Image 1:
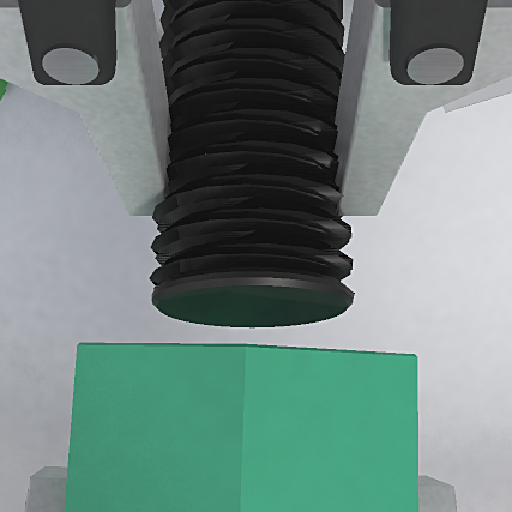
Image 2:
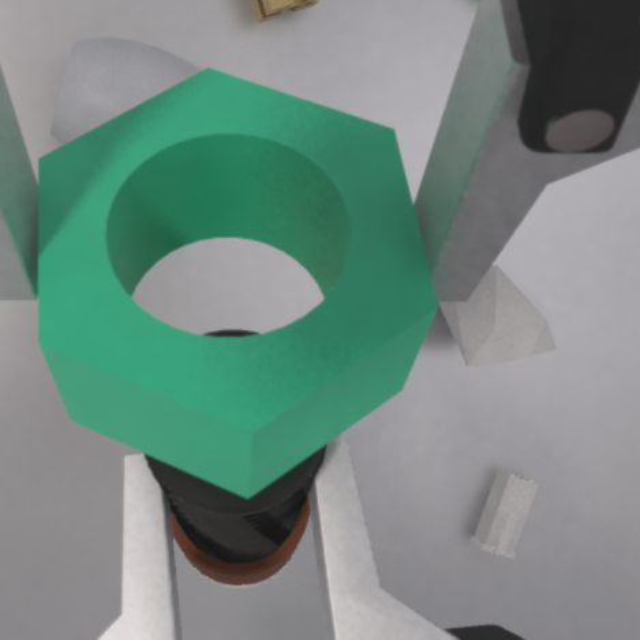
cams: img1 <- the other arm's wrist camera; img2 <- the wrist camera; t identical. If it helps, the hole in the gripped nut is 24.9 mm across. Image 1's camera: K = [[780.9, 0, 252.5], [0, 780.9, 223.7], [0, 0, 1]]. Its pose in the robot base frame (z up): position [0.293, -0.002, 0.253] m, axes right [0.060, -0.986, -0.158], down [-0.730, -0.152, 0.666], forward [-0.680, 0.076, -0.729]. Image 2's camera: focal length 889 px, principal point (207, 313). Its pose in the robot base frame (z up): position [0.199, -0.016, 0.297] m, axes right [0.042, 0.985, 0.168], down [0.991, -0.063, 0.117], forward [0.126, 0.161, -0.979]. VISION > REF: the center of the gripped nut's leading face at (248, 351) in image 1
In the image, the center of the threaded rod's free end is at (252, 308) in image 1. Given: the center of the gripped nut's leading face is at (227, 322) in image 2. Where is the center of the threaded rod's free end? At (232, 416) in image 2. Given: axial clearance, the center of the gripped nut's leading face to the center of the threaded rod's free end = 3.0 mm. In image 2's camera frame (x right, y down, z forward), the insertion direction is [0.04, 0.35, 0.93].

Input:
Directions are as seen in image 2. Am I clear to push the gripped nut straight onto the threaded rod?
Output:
No. Swing the gripped nut's rear end 7.7° nearer to the camera, pivoting on its leading end. Move the gripped nut 11.0 mm nearer to the camera. Then slide it straight on.
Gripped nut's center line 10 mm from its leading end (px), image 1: (245, 433)
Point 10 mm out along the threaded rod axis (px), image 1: (252, 397)
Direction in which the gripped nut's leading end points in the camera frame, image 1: [0.03, -0.98, 0.20]
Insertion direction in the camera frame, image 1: [0.00, -0.95, 0.32]
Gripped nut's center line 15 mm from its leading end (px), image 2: (227, 257)
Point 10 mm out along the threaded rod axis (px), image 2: (231, 394)
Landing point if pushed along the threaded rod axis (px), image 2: (227, 331)
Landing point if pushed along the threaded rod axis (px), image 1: (248, 327)
